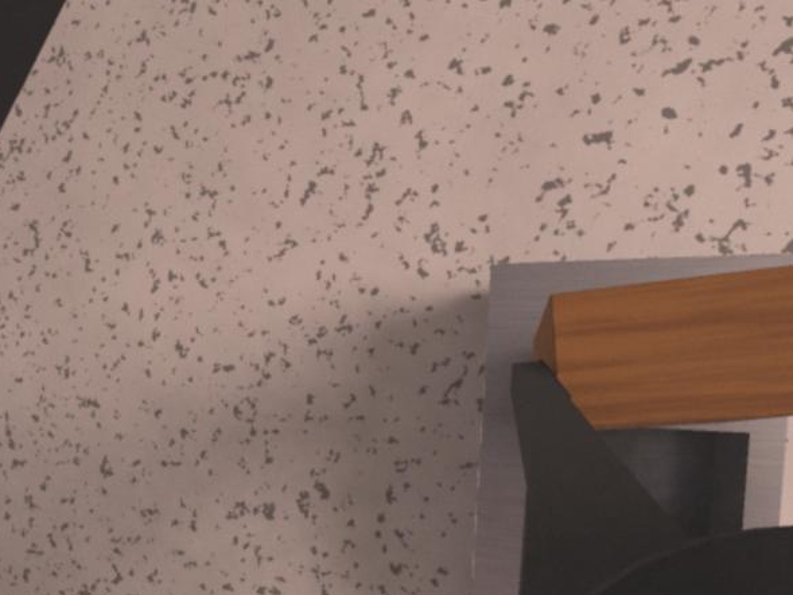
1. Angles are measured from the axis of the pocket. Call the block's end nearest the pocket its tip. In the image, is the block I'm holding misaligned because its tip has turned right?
No
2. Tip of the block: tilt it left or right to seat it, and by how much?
Right by 2°
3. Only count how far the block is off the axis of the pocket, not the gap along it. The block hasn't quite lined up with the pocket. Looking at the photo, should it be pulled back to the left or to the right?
It should be pulled back to the right.
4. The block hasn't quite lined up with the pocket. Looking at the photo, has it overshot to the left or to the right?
It has overshot to the left.
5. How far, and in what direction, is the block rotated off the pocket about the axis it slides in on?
7 degrees counterclockwise
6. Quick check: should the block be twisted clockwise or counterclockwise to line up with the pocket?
clockwise
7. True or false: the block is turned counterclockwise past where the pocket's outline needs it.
True
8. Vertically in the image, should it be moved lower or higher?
Lower
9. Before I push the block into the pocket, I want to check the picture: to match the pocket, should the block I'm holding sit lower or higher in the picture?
lower
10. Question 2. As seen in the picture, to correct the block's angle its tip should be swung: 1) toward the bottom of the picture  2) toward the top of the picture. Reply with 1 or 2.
2
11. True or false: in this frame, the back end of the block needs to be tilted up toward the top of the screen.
False
